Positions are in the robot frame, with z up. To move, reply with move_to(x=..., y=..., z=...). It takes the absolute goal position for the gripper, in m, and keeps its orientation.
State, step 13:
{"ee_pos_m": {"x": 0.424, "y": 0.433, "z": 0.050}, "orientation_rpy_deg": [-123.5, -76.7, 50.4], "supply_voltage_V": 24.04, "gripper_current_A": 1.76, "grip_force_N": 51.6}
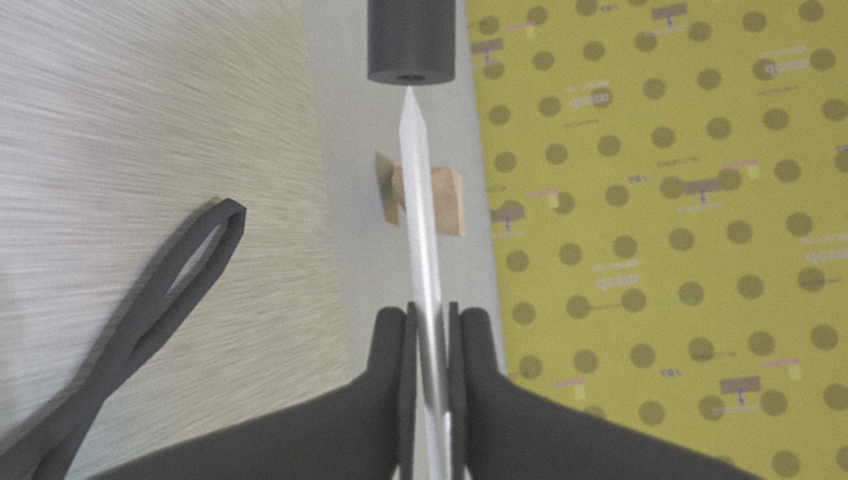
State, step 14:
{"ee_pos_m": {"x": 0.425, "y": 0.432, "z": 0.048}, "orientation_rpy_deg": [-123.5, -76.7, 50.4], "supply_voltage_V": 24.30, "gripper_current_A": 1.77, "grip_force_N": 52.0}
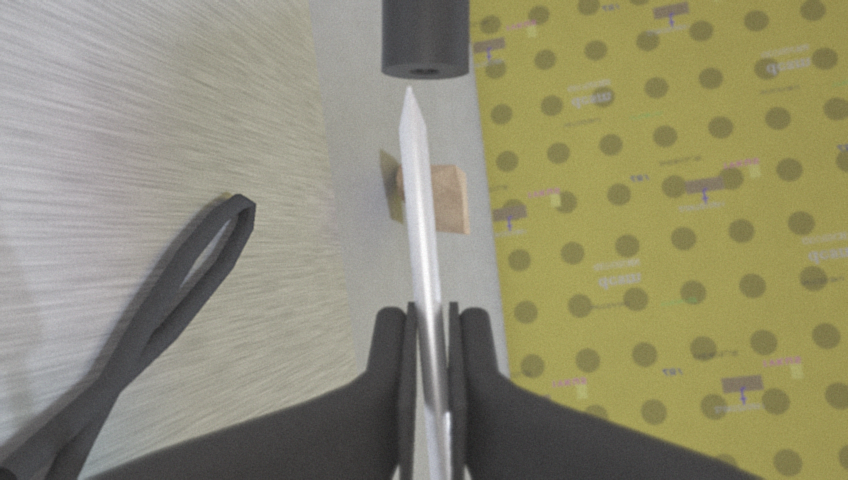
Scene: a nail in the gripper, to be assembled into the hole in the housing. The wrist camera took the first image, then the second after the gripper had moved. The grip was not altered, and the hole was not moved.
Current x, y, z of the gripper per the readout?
{"x": 0.425, "y": 0.432, "z": 0.048}
